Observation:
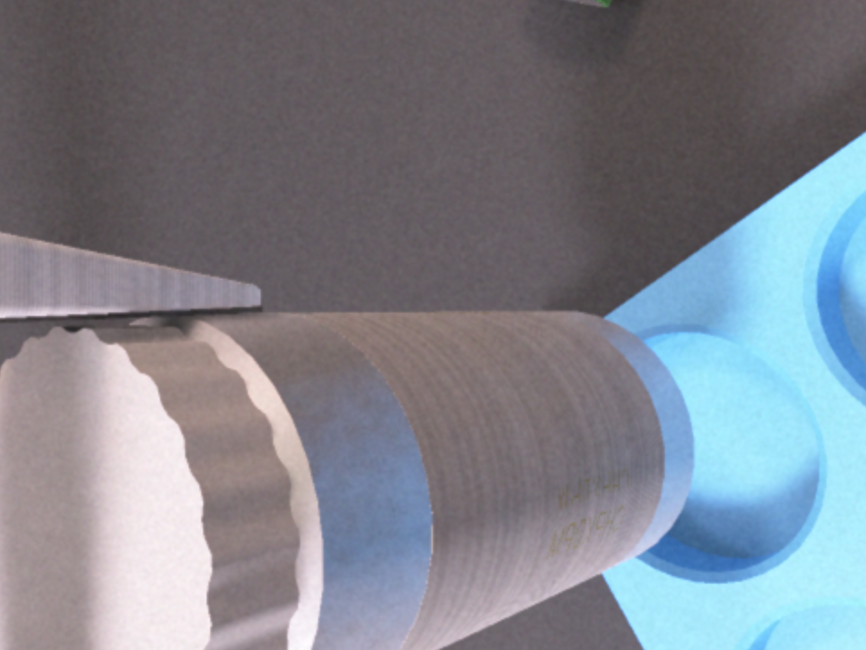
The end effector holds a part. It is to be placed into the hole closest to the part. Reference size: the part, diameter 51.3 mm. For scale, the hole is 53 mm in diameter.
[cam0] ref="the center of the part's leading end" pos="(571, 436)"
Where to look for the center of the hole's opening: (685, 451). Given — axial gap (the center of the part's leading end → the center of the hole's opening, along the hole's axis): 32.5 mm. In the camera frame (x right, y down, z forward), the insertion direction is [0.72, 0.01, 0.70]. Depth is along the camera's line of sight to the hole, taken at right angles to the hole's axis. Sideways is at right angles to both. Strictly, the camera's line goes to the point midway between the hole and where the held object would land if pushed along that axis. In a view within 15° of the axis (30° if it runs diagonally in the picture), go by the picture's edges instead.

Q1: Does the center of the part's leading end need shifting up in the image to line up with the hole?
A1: No

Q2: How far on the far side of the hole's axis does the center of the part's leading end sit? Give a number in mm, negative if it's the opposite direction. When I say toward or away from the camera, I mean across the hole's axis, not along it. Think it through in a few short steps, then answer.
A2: Leading end at (571, 436), hole at (685, 451)
Gap along the axis ≈ 32.5 mm
Pushed straight in, it lands at (643, 419)
Its miss has a component of 28.9 px away from the camera
Scale that way ≈ 4.19 px/mm
Offset = 28.9 / 4.19 = 6.9 mm
So: 6.9

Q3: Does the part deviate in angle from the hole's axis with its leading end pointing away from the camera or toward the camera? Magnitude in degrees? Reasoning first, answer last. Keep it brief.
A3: Leading end at (571, 436)
50 mm back along its center line: (428, 467)
If it were straight, that would be at (417, 471)
The difference has a component of 10.8 px toward the camera
At about 4.64 px/mm, that's 10.8 / 4.64 = 2.3 mm
Its back end leans asin(2.3 / 50) = 3° that way, so its leading end points away from the camera
So: 3 deg away

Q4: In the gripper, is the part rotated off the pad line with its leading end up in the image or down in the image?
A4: Down
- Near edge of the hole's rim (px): (806, 422)
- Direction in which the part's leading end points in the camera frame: [0.68, 0.03, 0.73]
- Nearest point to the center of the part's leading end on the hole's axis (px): (615, 473)
